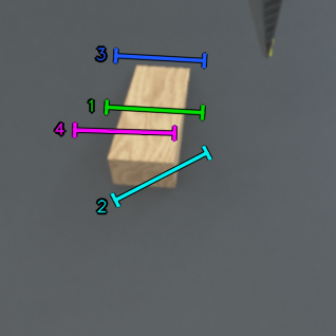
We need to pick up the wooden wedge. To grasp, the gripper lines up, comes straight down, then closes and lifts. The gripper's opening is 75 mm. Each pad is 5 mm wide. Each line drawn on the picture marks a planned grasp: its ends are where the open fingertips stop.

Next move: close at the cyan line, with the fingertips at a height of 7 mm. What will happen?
It slips out as the fingers close.
